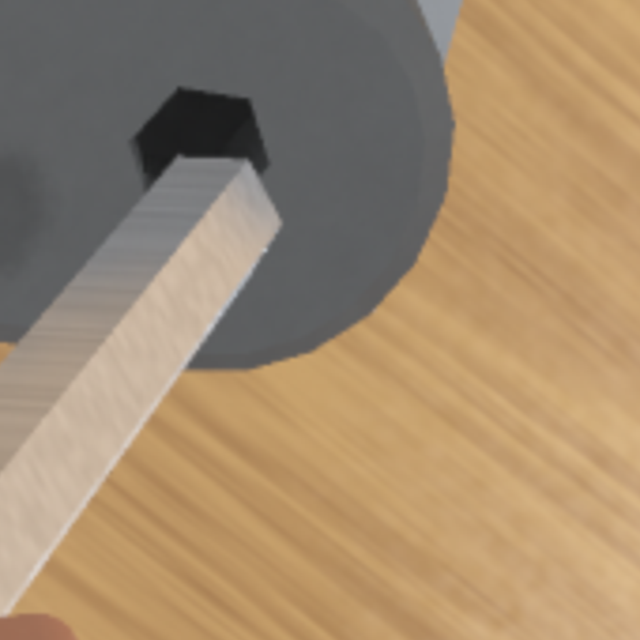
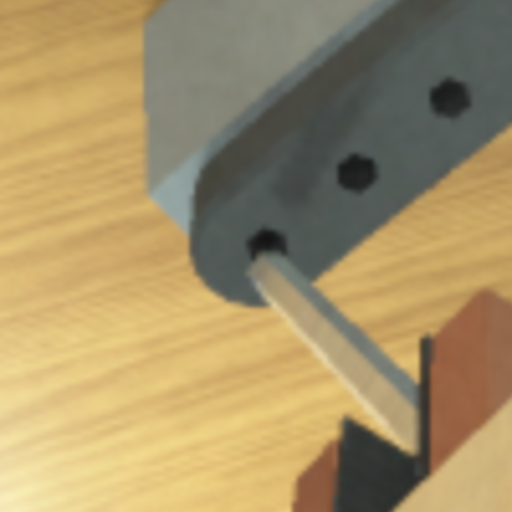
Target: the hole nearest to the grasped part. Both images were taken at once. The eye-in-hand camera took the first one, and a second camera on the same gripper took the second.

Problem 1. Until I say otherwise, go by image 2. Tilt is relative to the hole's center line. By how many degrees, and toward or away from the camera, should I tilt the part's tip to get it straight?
11 degrees, toward the camera.

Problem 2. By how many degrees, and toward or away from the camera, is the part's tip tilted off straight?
11 degrees, away from the camera.

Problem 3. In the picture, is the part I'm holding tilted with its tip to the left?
Yes

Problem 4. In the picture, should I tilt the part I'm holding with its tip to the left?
No

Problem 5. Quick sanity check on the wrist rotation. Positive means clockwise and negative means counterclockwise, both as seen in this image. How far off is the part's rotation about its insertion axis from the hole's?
-13°

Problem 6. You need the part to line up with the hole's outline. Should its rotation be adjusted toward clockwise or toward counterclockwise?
It should be adjusted toward clockwise.
